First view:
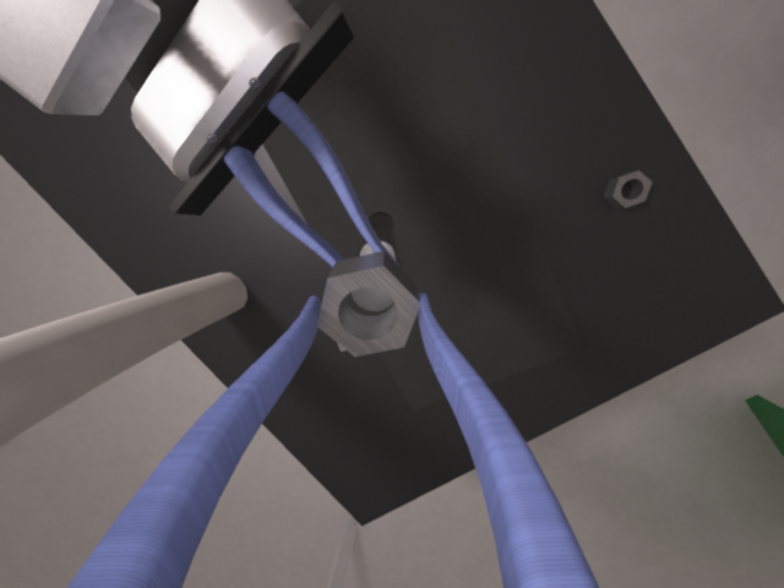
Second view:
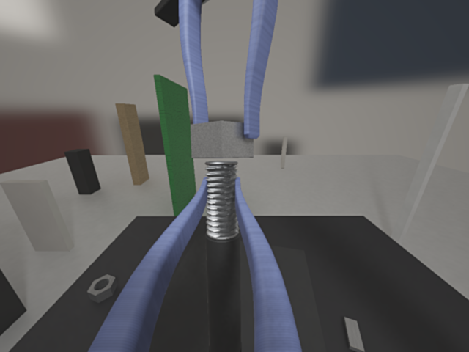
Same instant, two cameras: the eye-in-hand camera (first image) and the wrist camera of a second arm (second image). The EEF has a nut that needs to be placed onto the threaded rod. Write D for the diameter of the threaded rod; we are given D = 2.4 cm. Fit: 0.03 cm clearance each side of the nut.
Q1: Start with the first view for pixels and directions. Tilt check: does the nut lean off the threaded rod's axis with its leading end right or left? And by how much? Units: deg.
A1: 0 degrees
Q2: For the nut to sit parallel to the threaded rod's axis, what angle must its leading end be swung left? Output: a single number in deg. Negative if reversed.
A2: 0
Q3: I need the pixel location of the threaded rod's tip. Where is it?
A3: (374, 291)
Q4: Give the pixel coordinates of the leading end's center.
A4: (370, 293)
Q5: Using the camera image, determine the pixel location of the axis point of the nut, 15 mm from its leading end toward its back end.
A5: (368, 308)
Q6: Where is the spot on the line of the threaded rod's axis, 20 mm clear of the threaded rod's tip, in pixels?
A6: (372, 310)
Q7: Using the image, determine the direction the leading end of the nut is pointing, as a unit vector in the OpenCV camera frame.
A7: [-0.02, -0.42, 0.91]
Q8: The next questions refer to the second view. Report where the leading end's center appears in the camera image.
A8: (223, 157)
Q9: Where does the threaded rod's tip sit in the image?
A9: (221, 161)
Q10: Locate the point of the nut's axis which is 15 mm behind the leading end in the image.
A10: (222, 135)
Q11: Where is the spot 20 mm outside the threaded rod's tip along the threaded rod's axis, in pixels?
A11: (220, 132)
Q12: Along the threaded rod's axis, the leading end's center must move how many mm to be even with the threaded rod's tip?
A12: 3 mm
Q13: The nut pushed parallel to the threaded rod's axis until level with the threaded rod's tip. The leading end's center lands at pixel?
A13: (223, 161)
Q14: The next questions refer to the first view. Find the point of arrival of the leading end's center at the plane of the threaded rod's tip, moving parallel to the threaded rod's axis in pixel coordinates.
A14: (370, 291)
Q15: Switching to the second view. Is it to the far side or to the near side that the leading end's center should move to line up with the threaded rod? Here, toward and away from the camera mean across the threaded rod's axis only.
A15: far side
